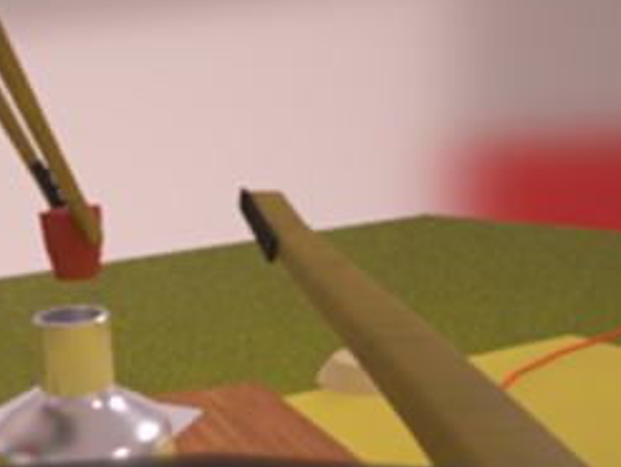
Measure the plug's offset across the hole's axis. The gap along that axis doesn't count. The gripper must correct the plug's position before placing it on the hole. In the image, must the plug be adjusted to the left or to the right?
To the left
